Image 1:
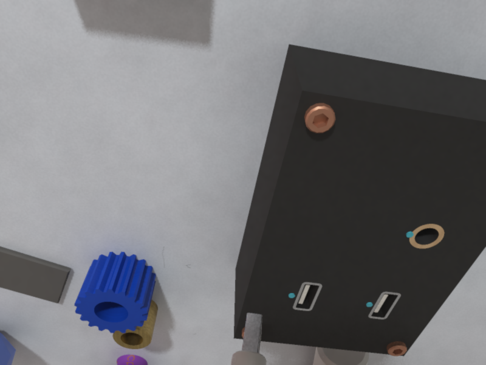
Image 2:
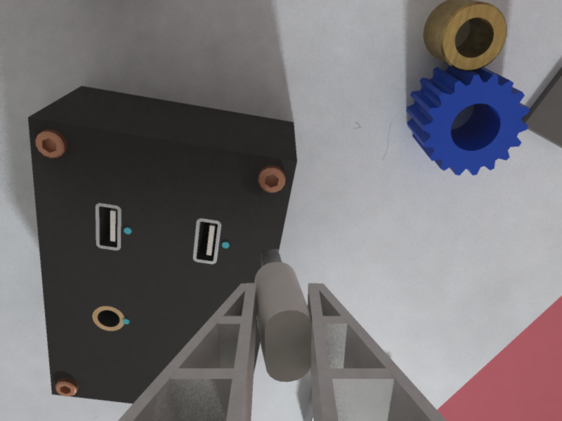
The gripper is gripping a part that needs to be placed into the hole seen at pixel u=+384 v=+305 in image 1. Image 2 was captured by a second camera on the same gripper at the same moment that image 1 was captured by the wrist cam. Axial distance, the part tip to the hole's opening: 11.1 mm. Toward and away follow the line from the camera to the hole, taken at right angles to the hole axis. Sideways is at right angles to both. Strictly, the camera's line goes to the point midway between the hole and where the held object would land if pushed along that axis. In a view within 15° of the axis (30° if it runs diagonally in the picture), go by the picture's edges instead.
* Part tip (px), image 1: (254, 322)
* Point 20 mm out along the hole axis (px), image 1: (403, 362)
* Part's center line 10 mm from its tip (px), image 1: (250, 355)
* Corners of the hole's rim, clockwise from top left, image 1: (384, 293), (398, 295), (384, 317), (370, 316)
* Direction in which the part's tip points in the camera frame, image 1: [0.14, -0.69, 0.71]
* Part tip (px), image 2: (269, 270)
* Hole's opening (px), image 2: (108, 227)
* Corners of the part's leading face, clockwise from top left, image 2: (260, 249), (278, 248), (278, 290), (261, 291)
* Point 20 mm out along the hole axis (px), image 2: (79, 270)
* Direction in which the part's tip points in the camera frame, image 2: [-0.14, -0.34, 0.93]
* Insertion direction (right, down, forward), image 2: [0.00, -0.47, 0.88]
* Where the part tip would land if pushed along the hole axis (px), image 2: (270, 247)
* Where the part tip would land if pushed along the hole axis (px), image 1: (253, 293)

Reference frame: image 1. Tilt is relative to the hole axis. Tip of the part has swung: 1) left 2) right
2

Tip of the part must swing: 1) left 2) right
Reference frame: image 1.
1

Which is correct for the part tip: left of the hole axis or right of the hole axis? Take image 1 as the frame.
Left

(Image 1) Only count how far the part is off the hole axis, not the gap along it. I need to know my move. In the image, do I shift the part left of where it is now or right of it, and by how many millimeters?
Right of it, 41.0 mm

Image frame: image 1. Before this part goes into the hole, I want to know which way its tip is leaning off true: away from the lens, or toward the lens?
Toward the lens

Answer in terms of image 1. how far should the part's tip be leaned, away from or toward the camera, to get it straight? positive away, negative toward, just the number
+6.1°

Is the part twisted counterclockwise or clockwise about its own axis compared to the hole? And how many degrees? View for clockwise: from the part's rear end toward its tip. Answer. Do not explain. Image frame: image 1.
Counterclockwise, 10.0°

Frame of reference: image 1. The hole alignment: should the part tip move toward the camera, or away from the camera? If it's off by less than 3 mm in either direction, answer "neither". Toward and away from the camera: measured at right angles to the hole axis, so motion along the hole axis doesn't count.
Away

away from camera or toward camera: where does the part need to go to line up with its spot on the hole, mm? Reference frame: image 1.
away from camera, 16.0 mm
